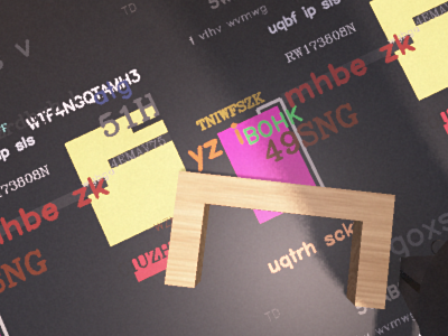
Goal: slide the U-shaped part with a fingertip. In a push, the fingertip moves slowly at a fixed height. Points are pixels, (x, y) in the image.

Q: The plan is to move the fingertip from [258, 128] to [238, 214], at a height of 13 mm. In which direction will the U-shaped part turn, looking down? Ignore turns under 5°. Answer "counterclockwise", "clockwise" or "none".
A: counterclockwise
